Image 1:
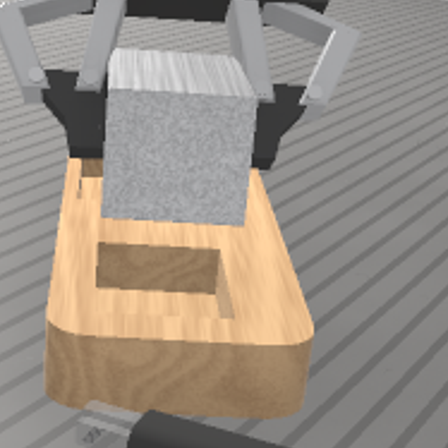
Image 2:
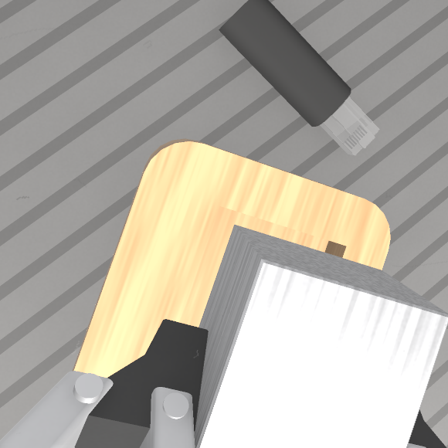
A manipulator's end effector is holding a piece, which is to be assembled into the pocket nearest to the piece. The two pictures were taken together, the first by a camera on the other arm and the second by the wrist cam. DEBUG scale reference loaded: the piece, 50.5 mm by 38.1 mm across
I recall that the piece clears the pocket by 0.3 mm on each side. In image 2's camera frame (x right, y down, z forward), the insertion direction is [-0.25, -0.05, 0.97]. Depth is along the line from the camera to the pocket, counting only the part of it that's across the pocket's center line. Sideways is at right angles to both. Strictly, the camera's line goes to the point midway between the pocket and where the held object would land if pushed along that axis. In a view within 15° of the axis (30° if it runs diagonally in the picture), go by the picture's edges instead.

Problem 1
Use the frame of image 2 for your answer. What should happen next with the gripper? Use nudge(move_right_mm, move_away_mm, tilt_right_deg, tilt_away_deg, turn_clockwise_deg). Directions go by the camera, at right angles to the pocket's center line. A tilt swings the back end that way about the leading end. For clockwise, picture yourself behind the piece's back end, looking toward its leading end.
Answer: nudge(-0.1, 0.1, 0, 0, 0)
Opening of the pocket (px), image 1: (161, 278)
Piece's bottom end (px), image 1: (168, 191)
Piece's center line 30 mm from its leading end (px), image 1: (177, 89)
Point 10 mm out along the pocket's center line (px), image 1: (164, 246)
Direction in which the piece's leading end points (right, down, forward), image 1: [-0.06, 0.91, 0.41]
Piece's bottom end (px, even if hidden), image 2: (274, 349)
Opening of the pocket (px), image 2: (254, 313)
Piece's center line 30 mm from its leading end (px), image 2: (307, 410)
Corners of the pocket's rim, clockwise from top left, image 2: (219, 205), (346, 246), (288, 416), (156, 386)
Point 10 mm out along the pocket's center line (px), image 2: (261, 325)
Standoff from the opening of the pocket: 27.1 mm
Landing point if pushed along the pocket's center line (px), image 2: (255, 313)
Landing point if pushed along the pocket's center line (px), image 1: (161, 278)
